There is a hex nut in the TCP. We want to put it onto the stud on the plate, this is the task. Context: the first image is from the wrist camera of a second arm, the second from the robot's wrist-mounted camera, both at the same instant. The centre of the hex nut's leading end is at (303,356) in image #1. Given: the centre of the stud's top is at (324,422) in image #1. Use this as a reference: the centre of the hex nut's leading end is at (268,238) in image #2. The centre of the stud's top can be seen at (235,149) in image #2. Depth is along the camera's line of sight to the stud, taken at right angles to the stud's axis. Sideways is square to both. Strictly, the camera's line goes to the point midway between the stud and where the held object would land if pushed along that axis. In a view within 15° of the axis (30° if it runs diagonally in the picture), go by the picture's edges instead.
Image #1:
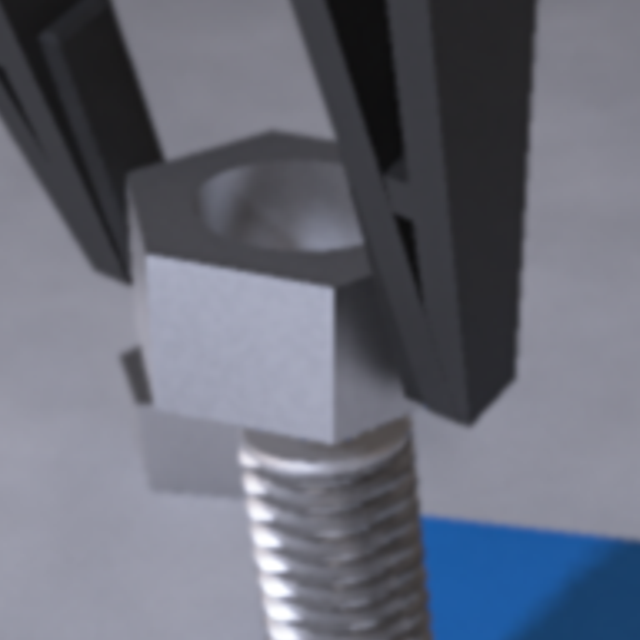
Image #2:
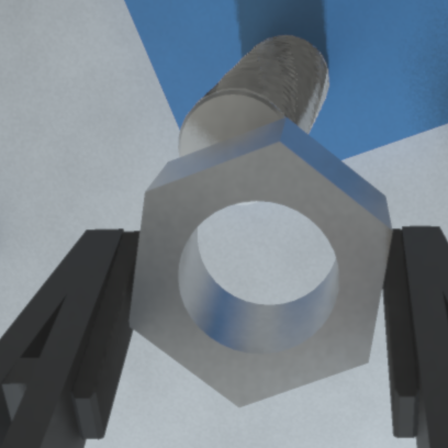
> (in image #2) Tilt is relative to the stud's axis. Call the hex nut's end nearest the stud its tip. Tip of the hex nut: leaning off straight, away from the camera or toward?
Away
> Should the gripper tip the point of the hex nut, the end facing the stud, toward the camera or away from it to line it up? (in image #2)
Toward the camera
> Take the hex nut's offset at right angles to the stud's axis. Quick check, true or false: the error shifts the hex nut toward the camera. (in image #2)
False
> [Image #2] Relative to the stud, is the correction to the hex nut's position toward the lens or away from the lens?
Toward the lens
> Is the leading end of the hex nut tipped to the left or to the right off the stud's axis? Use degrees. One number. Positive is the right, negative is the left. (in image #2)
-3
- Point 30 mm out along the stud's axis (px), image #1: (286,99)
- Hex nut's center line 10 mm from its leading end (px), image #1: (301,245)
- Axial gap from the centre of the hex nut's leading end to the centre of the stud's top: 12 mm
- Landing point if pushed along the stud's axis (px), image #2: (281,206)
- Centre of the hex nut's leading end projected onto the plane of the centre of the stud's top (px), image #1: (317,477)
